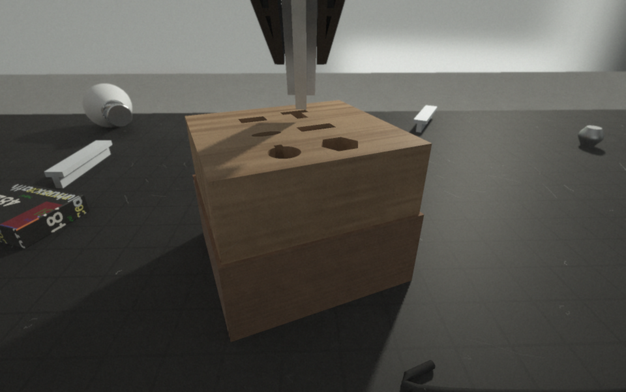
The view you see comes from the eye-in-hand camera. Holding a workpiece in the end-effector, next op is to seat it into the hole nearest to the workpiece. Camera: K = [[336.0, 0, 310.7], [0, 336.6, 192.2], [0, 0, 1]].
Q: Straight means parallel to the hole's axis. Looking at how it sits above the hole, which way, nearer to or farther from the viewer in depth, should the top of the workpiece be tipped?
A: Away from the viewer

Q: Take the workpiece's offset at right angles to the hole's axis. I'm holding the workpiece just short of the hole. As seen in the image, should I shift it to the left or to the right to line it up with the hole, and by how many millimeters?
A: To the left, 2.1 mm

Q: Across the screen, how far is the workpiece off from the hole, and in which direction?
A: 2.1 mm to the right

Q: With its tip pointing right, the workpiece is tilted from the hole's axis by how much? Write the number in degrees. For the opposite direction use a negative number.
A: 0

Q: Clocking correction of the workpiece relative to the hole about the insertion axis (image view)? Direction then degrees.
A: CCW 23 deg
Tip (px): (301, 99)
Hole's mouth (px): (297, 114)
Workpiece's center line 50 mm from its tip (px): (299, 9)
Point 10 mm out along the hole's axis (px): (297, 96)
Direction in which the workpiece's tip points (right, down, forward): [-0.01, 0.48, 0.88]
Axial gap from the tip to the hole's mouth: 8.8 mm
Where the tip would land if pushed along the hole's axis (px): (301, 115)
